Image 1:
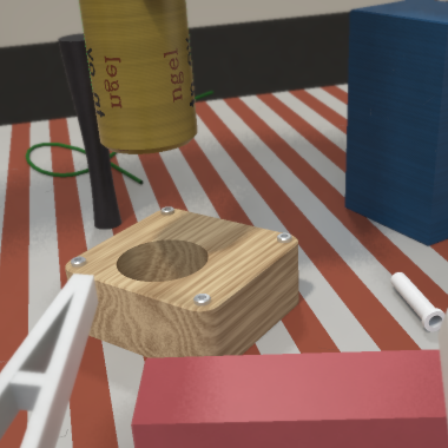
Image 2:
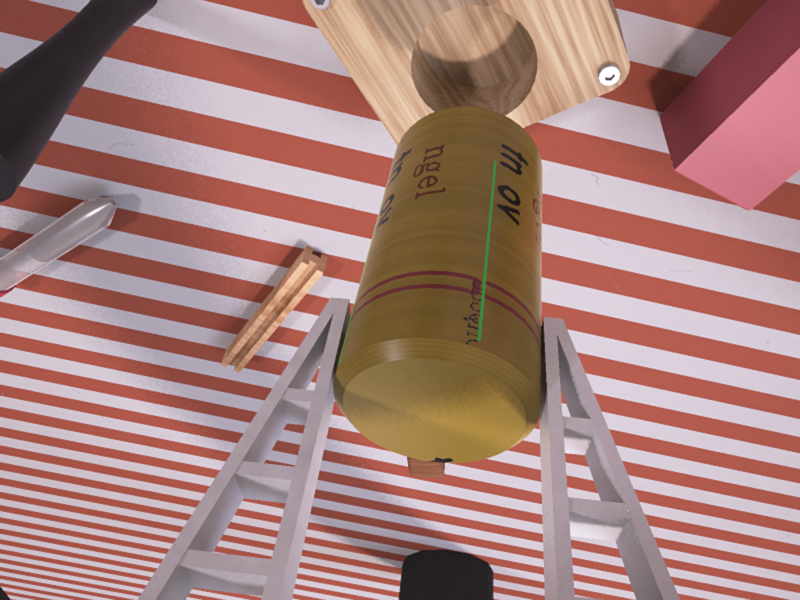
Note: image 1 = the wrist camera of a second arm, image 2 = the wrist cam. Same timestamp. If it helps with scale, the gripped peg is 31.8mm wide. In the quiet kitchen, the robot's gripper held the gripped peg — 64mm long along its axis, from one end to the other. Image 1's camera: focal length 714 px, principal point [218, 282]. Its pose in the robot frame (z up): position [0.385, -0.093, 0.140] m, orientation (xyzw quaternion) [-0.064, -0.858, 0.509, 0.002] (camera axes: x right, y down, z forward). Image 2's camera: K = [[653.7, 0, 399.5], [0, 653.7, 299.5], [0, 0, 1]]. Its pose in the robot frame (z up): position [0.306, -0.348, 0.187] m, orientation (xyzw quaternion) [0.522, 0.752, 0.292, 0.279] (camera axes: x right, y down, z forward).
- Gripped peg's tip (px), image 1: [149, 141]
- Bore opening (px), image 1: [162, 259]
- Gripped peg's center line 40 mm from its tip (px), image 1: [133, 11]
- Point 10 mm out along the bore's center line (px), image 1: [159, 234]
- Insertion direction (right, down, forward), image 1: [0.06, 0.87, 0.48]
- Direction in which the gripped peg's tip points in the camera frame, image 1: [0.08, 0.89, 0.45]
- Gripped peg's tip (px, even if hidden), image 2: [467, 167]
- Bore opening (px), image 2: [473, 68]
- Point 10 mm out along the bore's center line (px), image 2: [471, 88]
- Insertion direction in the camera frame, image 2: [0.11, -0.73, 0.67]
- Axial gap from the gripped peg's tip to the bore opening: 44 mm
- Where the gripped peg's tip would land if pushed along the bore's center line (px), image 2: [474, 68]
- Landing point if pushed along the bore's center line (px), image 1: [163, 260]

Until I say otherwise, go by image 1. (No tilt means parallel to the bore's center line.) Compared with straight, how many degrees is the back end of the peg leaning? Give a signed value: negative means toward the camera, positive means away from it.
+2.0°

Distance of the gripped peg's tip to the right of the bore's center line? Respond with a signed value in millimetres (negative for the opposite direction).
0

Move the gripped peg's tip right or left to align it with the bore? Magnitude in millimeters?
0 mm

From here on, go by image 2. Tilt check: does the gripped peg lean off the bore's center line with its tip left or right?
Right

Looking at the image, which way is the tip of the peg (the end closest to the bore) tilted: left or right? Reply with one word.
right
